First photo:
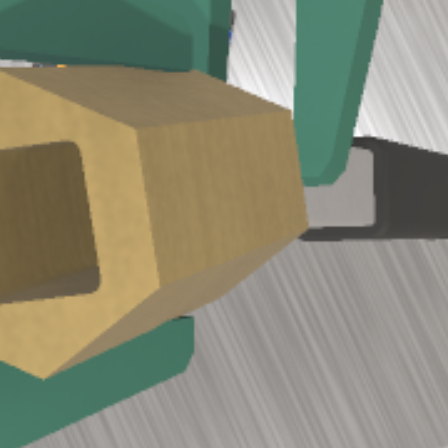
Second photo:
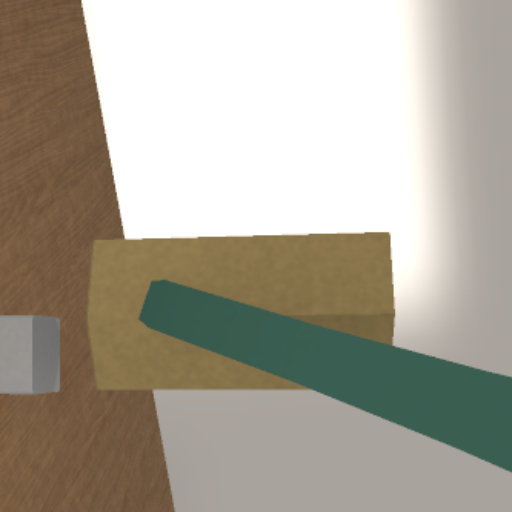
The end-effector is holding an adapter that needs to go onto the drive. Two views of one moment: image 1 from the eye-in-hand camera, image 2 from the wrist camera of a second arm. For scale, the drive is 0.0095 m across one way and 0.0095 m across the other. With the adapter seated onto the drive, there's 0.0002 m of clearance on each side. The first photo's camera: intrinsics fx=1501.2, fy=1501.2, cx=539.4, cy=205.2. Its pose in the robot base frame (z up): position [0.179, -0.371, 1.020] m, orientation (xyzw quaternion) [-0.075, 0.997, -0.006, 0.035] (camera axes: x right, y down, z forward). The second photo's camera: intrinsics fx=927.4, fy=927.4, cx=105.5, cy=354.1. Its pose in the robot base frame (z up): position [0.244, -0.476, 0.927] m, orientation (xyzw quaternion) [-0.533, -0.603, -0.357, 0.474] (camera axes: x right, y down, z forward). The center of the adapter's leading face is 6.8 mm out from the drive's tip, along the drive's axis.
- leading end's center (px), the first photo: [203, 181]
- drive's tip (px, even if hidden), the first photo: [177, 173]
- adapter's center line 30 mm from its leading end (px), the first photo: [43, 219]
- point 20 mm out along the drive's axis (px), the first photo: [79, 163]
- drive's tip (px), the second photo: [46, 354]
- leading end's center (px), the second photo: [101, 313]
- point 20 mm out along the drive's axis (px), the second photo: [206, 354]
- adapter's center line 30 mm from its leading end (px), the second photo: [354, 310]
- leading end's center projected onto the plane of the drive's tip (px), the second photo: [50, 314]
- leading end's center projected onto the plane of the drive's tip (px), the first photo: [230, 184]
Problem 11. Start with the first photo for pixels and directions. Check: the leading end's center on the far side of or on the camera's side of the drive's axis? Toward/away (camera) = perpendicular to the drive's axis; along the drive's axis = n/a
camera's side
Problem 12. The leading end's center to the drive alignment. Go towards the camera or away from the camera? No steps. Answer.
away
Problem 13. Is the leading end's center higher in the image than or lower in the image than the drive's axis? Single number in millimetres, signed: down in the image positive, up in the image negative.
0.6
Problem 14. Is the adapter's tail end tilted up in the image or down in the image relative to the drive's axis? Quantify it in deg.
down, 6 deg
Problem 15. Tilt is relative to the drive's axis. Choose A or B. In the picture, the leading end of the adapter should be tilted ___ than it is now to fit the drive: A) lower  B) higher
A
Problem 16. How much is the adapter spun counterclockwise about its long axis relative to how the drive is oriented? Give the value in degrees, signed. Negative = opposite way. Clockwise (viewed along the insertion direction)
5
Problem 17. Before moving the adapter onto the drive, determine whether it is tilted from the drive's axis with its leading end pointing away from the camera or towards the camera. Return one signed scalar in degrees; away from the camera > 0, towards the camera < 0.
1
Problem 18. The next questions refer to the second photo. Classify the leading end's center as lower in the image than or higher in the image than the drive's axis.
higher
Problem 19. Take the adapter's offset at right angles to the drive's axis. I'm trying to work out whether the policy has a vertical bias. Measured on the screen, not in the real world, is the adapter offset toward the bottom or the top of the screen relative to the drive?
Top
